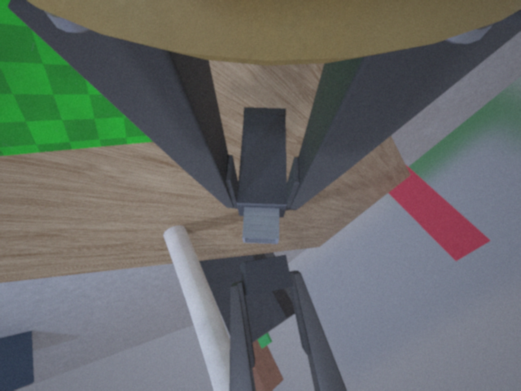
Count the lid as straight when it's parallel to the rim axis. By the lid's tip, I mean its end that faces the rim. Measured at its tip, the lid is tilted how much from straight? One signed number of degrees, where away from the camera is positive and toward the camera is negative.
-8.6°

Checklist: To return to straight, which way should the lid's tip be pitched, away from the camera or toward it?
The tip should be pitched 8.6° away from the camera.

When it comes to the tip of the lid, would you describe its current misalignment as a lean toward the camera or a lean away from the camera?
Toward

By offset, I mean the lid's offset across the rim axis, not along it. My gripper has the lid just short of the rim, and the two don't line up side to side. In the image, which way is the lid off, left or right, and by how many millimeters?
Right, 1.0 mm

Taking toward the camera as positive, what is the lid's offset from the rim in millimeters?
-13.2 mm

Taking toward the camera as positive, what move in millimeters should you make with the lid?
13.2 mm

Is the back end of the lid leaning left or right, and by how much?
Right, 12.4°

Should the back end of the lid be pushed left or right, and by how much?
Left, 12.4°

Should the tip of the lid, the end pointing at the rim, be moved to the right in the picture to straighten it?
Yes
